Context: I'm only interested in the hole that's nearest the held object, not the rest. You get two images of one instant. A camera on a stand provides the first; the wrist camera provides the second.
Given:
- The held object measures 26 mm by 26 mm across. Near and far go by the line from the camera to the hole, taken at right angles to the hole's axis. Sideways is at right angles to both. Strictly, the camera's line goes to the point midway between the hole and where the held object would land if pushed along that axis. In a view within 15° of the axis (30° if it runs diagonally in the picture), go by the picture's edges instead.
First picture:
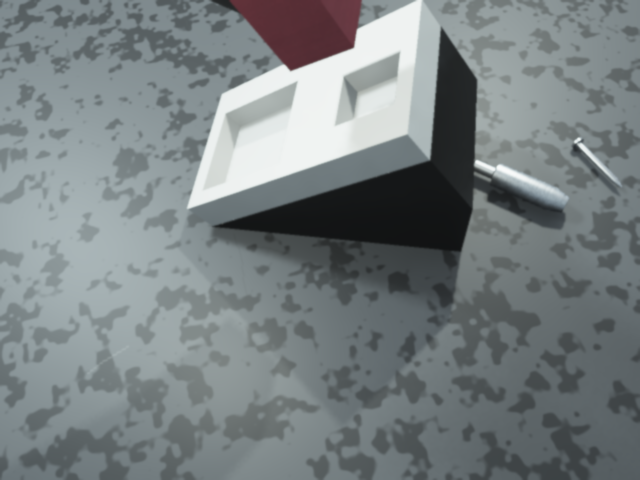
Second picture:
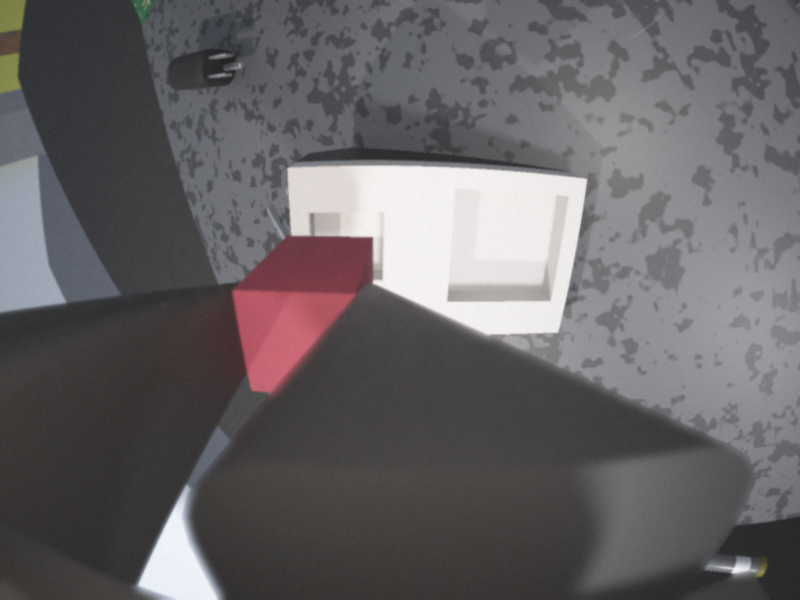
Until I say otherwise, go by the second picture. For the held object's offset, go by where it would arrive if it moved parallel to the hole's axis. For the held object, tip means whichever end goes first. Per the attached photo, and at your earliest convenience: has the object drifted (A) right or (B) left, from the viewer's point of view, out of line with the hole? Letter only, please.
B
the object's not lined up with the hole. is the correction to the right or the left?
to the right
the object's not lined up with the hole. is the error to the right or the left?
to the left
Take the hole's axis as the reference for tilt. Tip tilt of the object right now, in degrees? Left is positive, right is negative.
-5°
